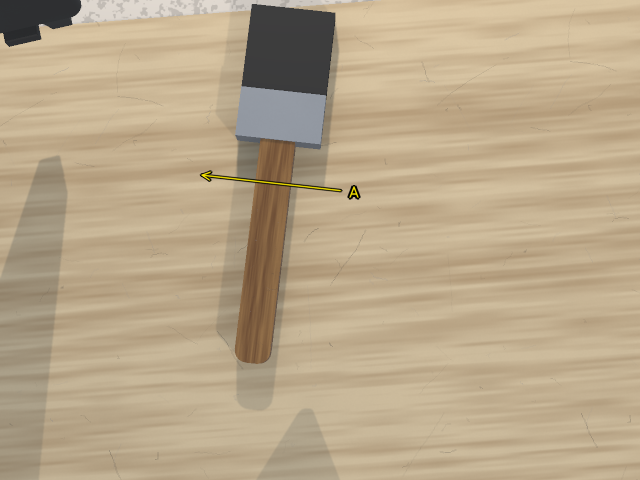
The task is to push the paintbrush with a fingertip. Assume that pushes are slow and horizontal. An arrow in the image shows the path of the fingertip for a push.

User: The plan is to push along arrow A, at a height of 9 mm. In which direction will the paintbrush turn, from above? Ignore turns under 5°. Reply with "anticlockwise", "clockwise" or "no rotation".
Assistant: clockwise
